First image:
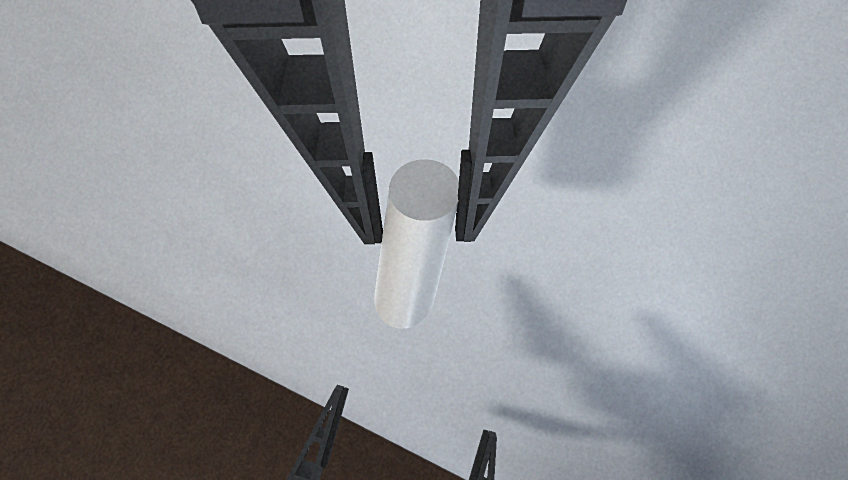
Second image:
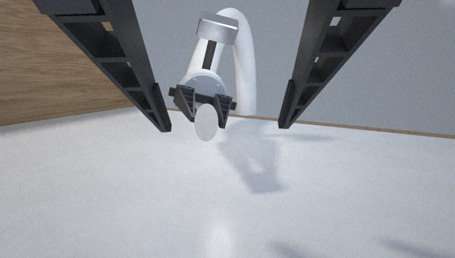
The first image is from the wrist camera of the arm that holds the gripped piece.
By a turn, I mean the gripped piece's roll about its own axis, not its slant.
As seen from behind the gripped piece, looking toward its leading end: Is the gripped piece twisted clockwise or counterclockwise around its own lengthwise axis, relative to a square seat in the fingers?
clockwise
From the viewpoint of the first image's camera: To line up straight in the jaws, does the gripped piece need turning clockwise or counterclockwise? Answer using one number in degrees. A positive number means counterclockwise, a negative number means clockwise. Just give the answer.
11
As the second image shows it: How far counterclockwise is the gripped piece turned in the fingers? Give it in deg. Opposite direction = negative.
11
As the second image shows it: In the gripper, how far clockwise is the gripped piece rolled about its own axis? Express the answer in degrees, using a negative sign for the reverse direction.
-11
